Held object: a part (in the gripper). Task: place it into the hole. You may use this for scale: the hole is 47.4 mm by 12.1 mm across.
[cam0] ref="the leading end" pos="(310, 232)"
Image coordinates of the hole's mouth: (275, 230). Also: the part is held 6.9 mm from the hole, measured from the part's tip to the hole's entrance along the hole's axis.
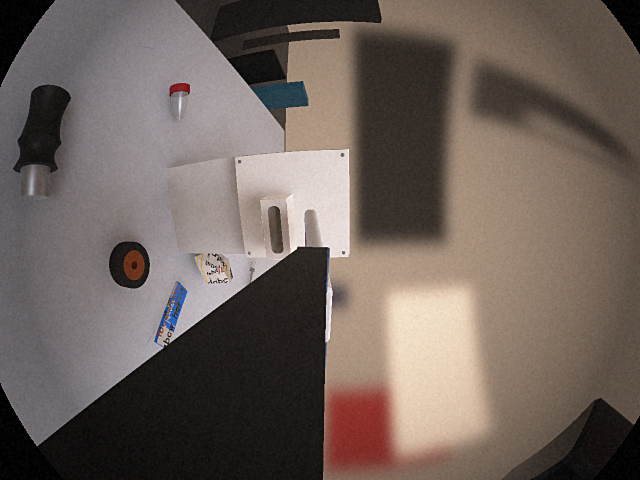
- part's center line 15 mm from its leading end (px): (311, 240)
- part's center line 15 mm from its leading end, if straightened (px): (308, 238)

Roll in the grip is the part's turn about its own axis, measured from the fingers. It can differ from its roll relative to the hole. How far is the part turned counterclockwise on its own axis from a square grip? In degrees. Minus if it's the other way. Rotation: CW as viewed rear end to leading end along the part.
1
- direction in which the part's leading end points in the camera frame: [-0.12, -0.46, 0.88]
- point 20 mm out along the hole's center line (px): (269, 237)

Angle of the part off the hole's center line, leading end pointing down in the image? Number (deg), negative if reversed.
-10
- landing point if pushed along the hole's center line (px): (311, 230)

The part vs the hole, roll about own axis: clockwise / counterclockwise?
clockwise

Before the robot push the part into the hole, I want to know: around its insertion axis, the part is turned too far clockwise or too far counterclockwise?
Too far clockwise

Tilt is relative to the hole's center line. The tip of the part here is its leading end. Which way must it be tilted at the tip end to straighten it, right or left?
right

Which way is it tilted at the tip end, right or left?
left
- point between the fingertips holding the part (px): (313, 292)
